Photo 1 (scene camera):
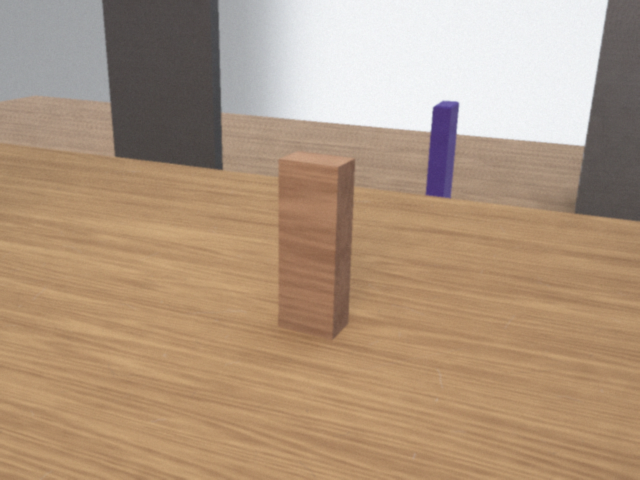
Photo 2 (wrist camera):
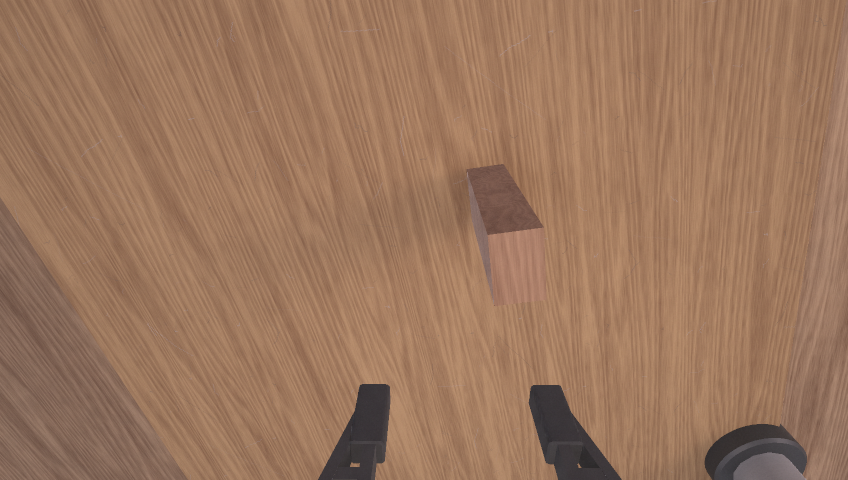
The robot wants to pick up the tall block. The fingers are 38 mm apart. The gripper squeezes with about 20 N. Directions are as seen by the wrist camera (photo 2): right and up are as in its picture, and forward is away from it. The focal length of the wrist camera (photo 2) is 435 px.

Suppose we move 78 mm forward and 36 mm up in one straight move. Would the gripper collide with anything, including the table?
No.
